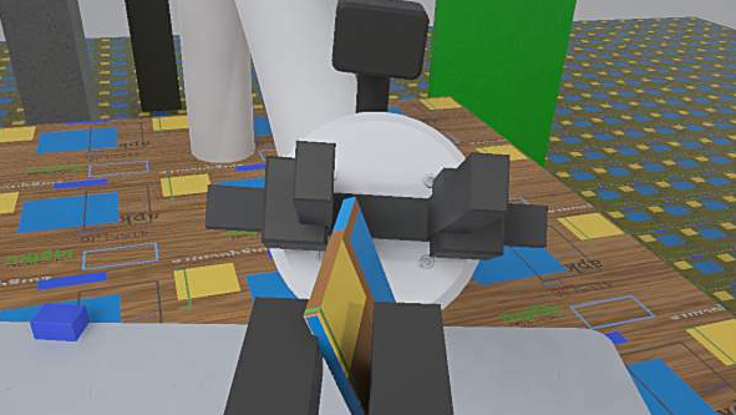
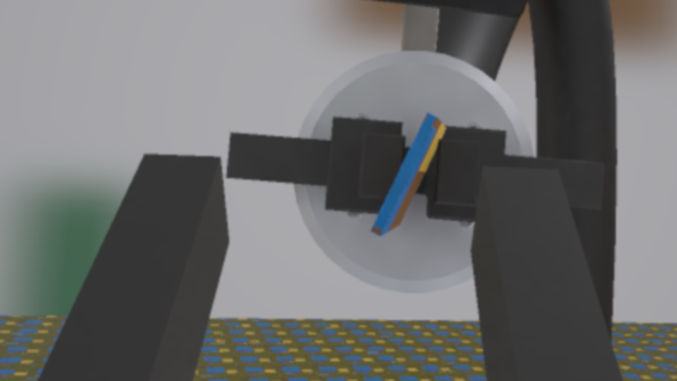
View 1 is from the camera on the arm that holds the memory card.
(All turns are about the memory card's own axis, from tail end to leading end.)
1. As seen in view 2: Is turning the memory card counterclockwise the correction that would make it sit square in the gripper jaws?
yes
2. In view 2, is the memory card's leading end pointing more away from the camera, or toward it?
toward
